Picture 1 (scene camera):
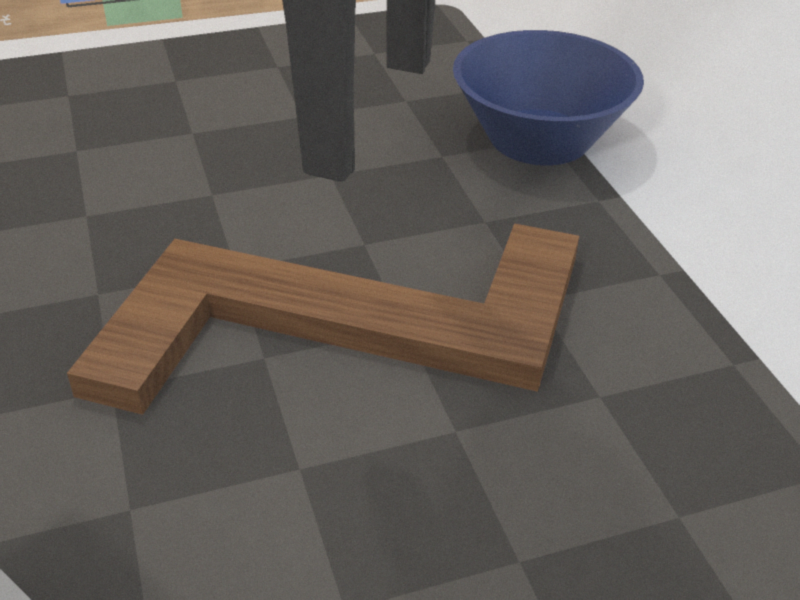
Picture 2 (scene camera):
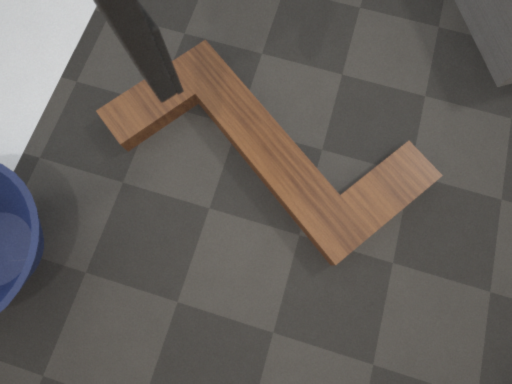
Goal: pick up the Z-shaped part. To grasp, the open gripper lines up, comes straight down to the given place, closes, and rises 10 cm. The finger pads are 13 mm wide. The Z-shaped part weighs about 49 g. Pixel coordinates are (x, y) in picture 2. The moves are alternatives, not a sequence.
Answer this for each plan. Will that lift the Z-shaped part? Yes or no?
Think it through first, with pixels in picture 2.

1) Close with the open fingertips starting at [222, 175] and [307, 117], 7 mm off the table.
Way in: clear.
The fingers overlap it by 5 mm from their tips.
Width at the pads: 26 mm
Once gripped, the pads press on it head-on.
Weight: about 49 g
Center of mass: [264, 146], 1 mm horizontally from the middle of where it's gripped
The pads can hold that.
Answer: Yes

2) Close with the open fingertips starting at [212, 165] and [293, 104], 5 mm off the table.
Way in: clear.
The fingers overlap it by 7 mm from their tips.
Width at the pads: 26 mm
Once gripped, the pads press on it head-on.
Weight: about 49 g
Center of mass: [264, 146], 11 mm horizontally from the middle of where it's gripped
The pads can hold that.
Answer: Yes

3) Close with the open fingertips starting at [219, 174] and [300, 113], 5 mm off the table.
Way in: clear.
The fingers overlap it by 7 mm from their tips.
Width at the pads: 26 mm
Once gripped, the pads press on it head-on.
Weight: about 49 g
Center of mass: [264, 146], 3 mm horizontally from the middle of where it's gripped
The pads can hold that.
Answer: Yes
